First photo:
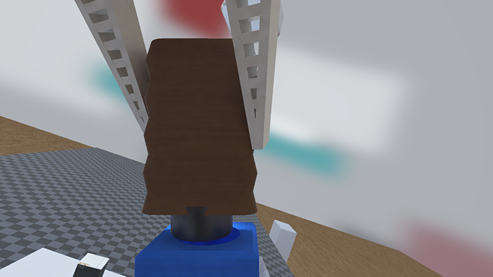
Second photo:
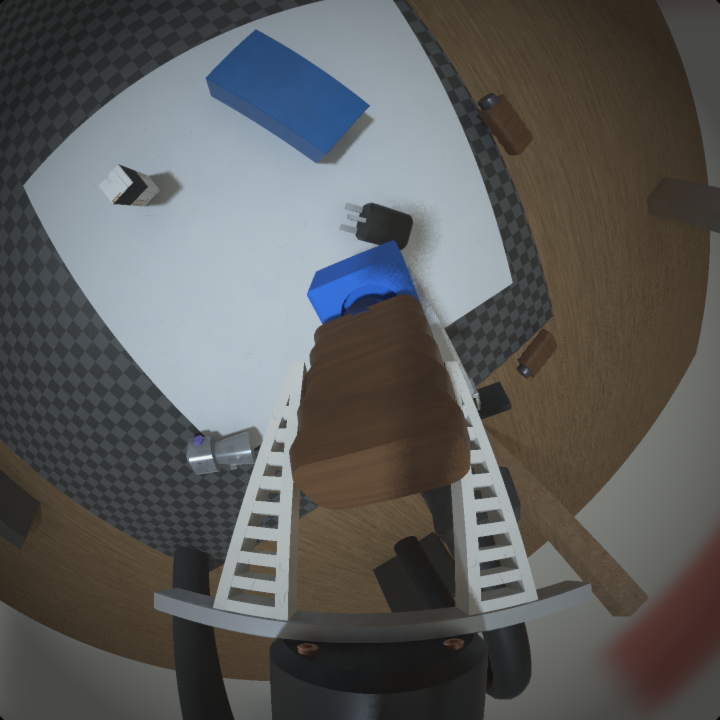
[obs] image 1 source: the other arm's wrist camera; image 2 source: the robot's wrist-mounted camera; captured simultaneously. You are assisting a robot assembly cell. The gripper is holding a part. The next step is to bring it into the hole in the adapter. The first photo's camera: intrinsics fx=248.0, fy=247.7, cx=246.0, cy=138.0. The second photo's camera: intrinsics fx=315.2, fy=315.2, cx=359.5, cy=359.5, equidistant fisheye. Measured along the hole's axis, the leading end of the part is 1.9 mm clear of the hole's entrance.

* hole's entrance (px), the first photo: (208, 233)
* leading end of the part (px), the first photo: (202, 231)
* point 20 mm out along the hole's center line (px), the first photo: (208, 187)
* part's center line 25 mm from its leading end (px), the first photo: (203, 172)
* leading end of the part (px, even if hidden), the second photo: (370, 324)
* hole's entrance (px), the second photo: (372, 314)
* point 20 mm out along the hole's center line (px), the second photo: (374, 336)
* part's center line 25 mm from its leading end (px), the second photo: (373, 355)
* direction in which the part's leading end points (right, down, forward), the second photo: [-0.01, -0.56, 0.83]
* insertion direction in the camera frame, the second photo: [0.00, -0.56, 0.83]
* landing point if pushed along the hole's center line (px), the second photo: (370, 322)
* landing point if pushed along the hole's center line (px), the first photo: (202, 235)
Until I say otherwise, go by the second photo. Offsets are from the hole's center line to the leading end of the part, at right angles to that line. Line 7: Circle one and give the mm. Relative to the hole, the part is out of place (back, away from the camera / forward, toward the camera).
Back, away from the camera, 3.7 mm
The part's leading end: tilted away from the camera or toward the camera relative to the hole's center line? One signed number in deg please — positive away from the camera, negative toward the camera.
0
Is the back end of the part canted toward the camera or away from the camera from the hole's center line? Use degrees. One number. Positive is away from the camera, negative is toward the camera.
0
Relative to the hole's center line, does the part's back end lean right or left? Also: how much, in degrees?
0°
